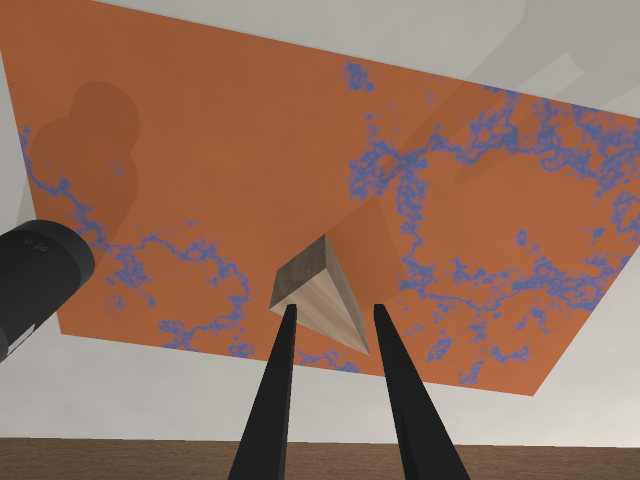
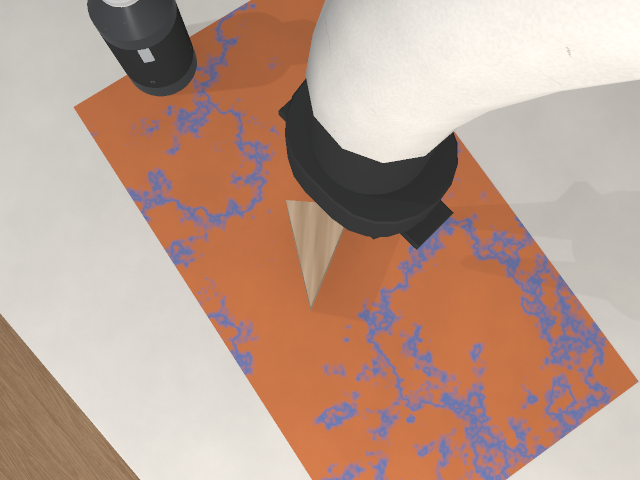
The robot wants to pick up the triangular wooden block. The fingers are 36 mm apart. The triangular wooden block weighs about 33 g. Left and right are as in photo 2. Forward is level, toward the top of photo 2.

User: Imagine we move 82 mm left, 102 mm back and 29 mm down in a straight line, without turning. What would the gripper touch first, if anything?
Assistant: Nothing
